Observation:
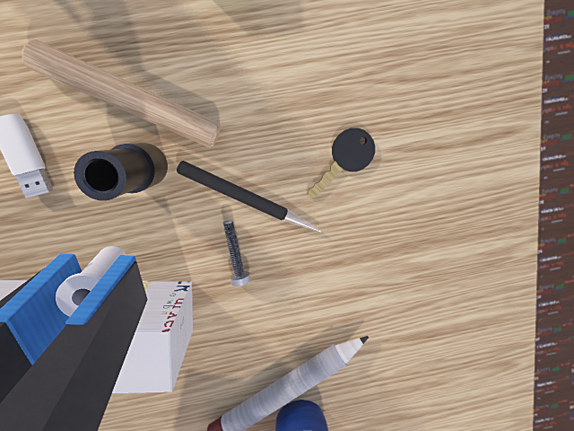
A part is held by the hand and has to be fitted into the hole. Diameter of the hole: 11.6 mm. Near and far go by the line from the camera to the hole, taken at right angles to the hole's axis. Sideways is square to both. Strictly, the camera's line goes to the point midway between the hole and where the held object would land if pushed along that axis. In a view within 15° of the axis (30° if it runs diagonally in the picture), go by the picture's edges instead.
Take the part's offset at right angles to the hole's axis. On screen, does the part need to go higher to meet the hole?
Yes

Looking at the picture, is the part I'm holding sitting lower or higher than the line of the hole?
lower

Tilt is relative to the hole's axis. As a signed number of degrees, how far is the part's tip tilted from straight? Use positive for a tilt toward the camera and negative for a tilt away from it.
-8°

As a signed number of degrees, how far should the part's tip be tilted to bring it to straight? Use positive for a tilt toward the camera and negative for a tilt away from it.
+8°
